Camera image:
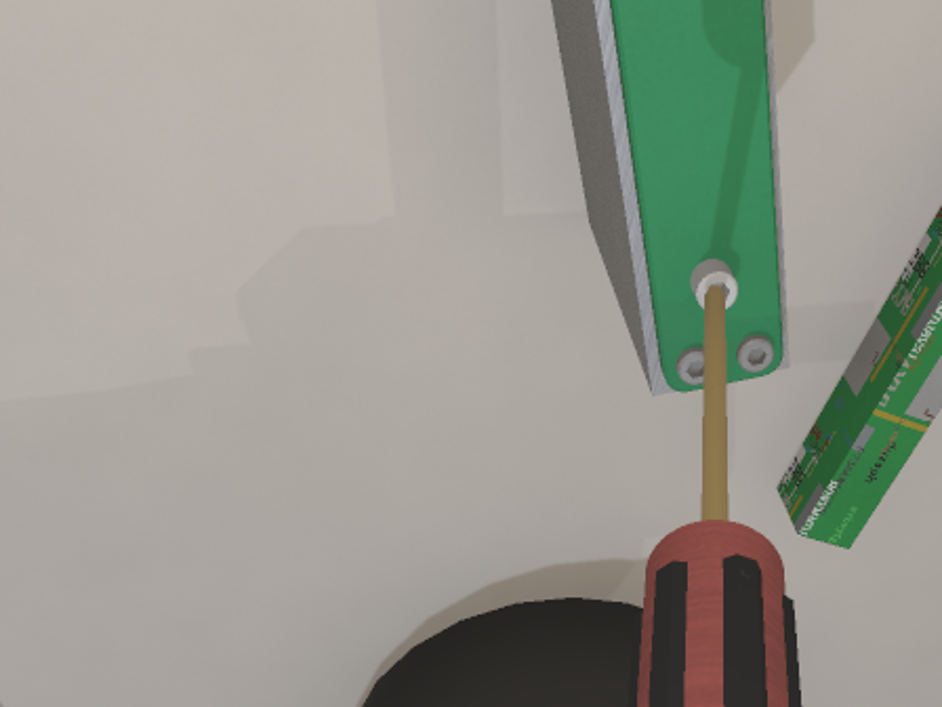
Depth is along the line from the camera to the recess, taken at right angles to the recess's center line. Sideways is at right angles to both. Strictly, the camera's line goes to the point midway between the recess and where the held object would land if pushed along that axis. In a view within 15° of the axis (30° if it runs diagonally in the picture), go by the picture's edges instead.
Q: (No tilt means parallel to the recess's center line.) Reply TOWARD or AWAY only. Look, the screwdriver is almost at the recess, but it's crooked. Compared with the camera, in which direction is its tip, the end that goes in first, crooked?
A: AWAY
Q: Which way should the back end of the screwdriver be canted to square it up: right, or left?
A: It should be canted right.
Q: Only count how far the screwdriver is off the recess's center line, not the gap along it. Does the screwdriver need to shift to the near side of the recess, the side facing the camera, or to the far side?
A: far
